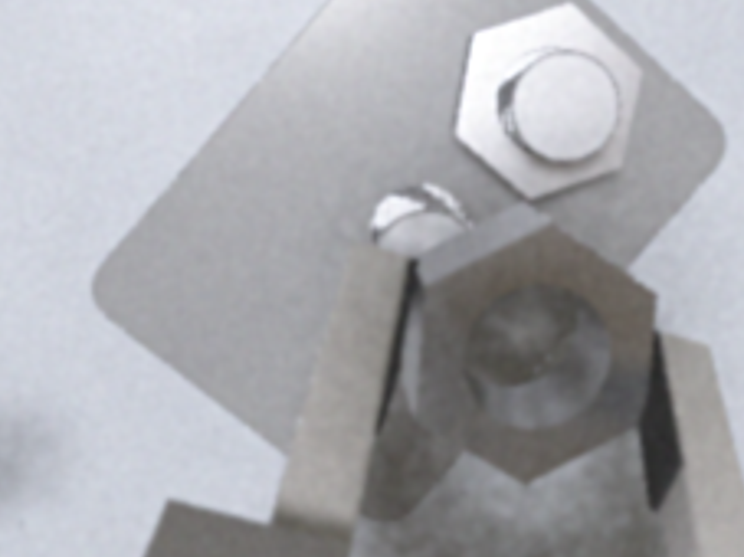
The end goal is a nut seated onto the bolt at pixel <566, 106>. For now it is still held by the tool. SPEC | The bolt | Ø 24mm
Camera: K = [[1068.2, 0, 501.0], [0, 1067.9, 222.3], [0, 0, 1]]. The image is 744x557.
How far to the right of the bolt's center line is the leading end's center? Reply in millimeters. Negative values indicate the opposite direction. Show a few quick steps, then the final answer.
Leading end at [512, 322], bolt at [566, 106]
Gap along the axis ≈ 31.0 mm
Pushed straight on, it lands at [494, 285]
Its miss has a component of 71.3 px to the left
Scale that way ≈ 4.79 px/mm
Offset = 71.3 / 4.79 = 14.9 mm
Answer: -14.9

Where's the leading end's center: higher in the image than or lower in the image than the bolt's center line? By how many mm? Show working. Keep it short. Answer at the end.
Leading end at [512, 322], bolt at [566, 106]
Gap along the axis ≈ 31.0 mm
Pushed straight on, it lands at [494, 285]
Its miss has a component of 177.7 px toward the bottom of the picture
Scale that way ≈ 4.8 px/mm
Offset = 177.7 / 4.8 = 37.0 mm
Answer: Lower, 37.0 mm
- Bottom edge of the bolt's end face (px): [565, 159]
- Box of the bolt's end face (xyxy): [513, 53, 617, 159]
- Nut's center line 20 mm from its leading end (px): [537, 356]
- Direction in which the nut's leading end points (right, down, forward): [-0.19, -0.19, 0.96]
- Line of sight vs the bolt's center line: 10 degrees
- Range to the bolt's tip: 22.0 cm
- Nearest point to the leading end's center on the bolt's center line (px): [596, 115]
